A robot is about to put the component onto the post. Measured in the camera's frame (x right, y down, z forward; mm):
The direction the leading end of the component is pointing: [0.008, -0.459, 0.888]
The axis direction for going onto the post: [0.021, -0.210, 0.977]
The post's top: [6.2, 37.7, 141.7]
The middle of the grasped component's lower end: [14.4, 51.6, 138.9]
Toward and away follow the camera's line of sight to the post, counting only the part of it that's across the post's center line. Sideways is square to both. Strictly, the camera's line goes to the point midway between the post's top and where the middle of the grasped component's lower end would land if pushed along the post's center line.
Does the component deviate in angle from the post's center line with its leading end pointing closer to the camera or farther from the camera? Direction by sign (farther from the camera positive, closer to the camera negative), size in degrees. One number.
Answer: -15
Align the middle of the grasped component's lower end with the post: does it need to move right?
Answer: no
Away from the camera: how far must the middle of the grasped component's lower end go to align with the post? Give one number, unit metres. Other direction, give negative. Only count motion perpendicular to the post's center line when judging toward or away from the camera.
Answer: -0.0138
